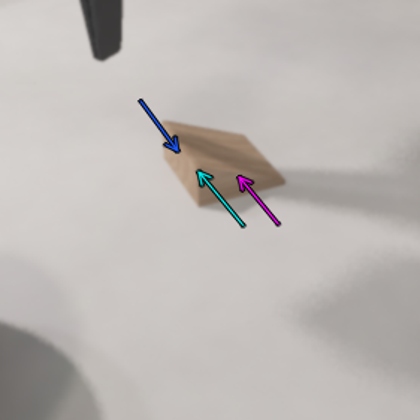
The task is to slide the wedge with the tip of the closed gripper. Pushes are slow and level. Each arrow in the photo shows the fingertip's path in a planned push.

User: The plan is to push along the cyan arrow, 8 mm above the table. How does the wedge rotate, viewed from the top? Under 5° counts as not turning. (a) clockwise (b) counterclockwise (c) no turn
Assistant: a
